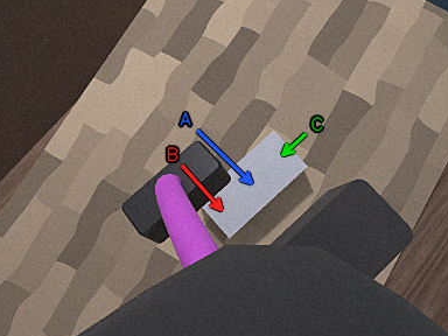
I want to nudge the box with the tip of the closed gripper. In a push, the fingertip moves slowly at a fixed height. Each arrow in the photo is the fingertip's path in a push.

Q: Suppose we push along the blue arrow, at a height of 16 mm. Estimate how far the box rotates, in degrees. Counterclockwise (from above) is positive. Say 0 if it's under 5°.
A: 0
